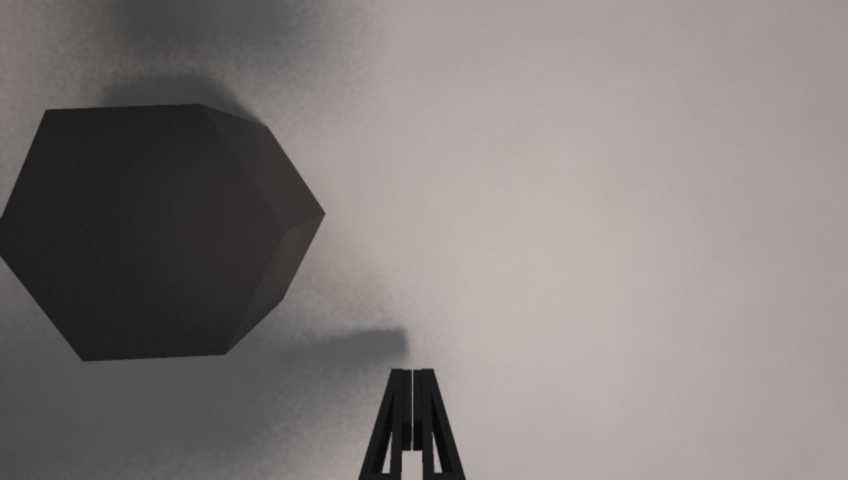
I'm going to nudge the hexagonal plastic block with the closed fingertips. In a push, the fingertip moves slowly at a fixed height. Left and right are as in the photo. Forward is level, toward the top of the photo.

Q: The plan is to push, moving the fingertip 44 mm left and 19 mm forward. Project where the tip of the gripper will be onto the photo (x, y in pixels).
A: (217, 305)

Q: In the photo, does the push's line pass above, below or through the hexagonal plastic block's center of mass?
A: Below it

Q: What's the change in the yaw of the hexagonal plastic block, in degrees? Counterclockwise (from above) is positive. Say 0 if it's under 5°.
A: -19

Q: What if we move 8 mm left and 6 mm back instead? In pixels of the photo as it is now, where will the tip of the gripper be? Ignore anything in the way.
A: (380, 407)

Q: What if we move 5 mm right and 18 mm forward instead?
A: (432, 309)
